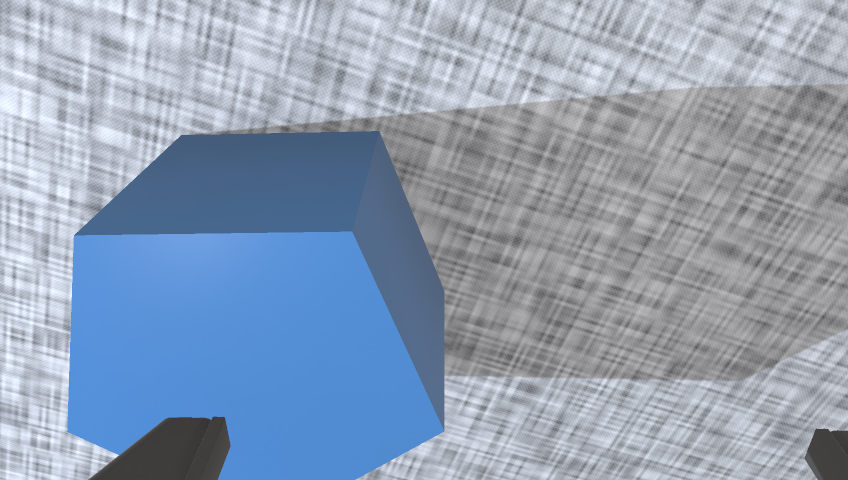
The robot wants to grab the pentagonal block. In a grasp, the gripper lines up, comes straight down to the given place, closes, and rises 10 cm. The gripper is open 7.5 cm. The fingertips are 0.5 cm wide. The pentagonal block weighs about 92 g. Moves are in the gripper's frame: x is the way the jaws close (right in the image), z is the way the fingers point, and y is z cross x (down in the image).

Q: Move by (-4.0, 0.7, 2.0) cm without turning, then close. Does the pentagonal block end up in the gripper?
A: Yes
